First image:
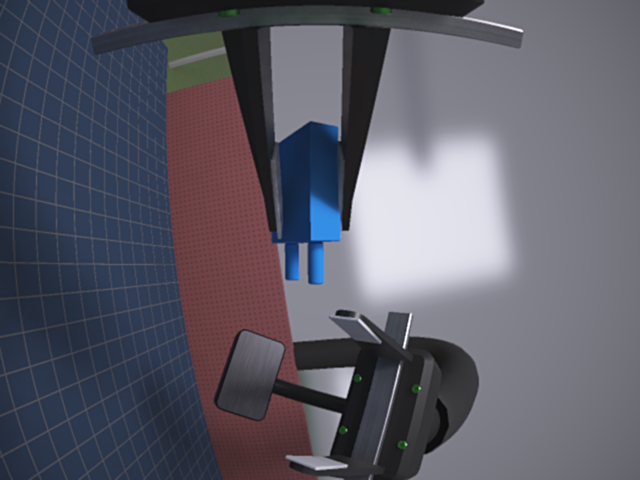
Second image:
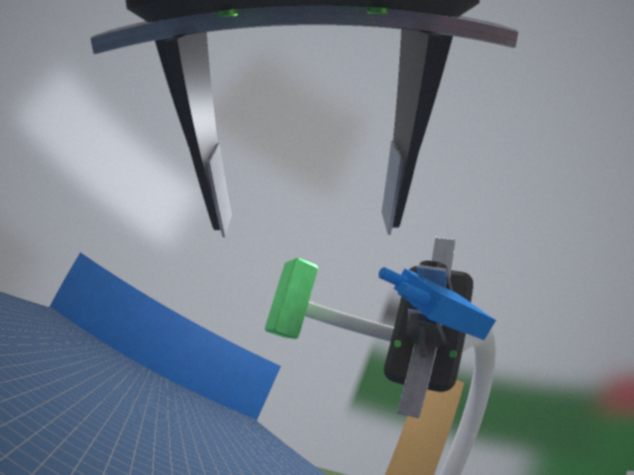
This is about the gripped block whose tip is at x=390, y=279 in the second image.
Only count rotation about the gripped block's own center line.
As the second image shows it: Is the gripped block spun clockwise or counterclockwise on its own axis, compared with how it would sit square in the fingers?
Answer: clockwise
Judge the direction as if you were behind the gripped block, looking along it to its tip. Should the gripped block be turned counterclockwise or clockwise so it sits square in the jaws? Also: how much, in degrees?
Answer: clockwise, 29°
